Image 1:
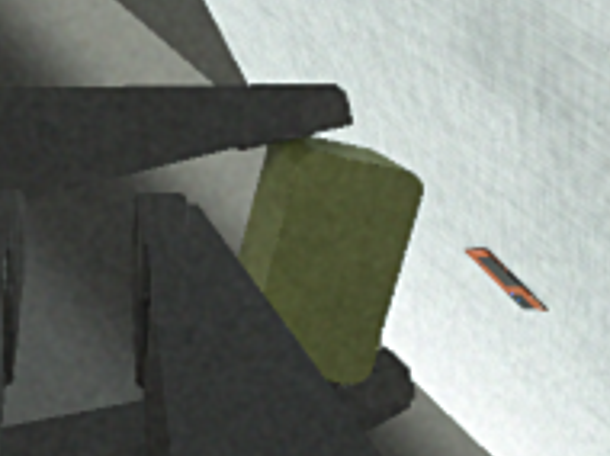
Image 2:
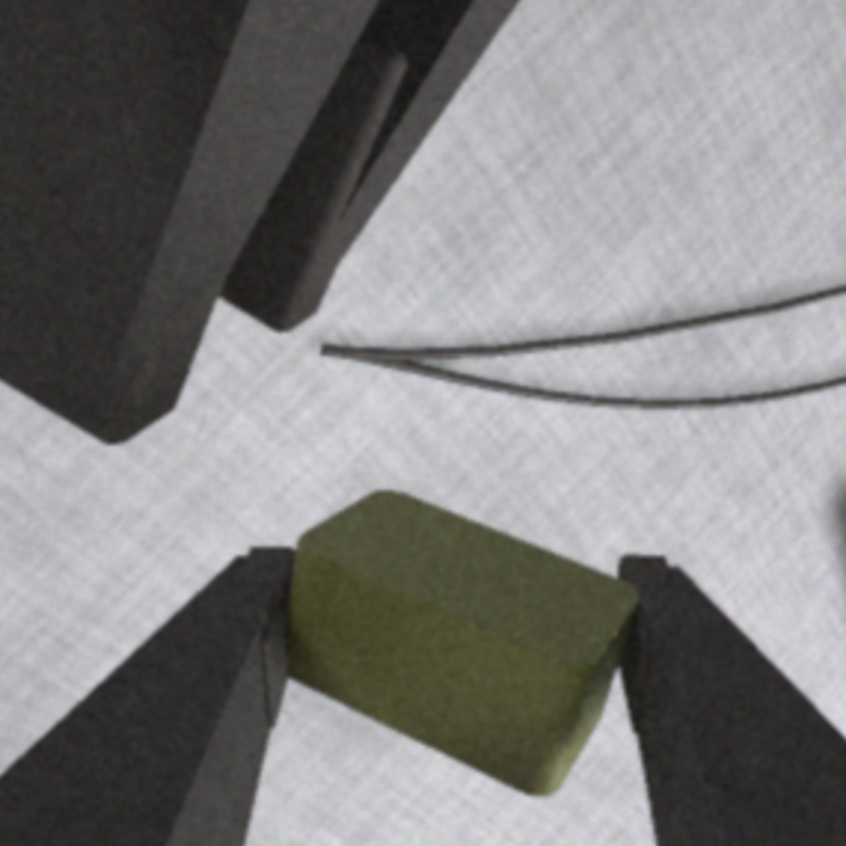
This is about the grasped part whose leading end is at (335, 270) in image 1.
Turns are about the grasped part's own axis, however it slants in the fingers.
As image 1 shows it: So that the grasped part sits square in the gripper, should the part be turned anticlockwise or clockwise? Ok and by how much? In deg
26° anticlockwise
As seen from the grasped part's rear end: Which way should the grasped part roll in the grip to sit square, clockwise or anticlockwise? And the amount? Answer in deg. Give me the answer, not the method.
26° clockwise
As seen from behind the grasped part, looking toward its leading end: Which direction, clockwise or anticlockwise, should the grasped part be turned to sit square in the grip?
Clockwise
